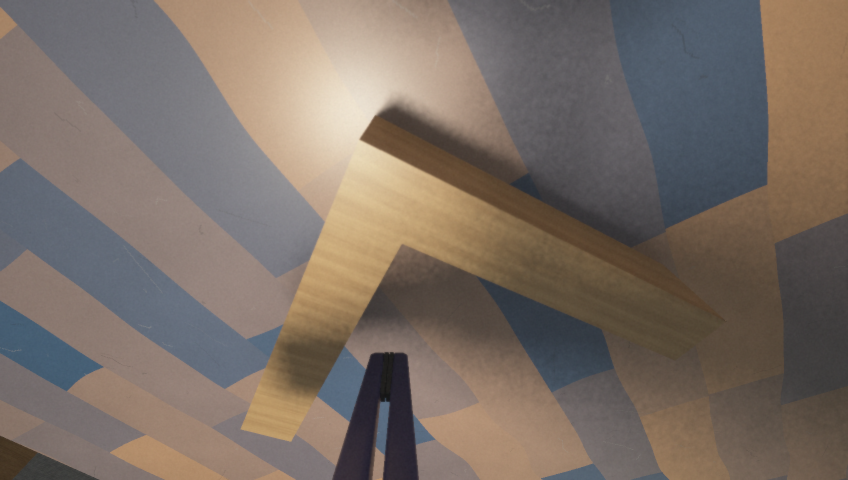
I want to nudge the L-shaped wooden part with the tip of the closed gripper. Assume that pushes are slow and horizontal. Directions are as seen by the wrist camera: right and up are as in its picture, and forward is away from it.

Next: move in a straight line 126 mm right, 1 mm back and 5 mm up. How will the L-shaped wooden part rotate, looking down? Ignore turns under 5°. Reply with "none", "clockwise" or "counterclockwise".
none

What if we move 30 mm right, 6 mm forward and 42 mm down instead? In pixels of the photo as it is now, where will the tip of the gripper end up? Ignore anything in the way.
(469, 461)

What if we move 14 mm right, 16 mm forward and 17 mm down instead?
(428, 382)

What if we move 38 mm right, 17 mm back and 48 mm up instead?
(505, 221)

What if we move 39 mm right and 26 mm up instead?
(496, 283)

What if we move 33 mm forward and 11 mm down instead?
(396, 355)

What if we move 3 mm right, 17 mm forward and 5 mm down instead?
(400, 353)

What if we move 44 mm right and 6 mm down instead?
(511, 372)
